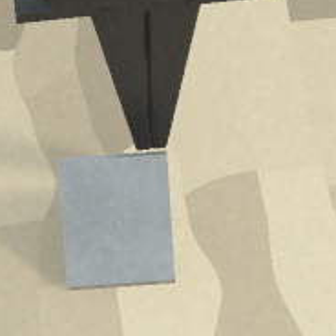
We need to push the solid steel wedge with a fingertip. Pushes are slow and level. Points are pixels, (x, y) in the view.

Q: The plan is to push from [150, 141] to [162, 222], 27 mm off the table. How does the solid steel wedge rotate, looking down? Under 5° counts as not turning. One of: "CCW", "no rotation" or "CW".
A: CW
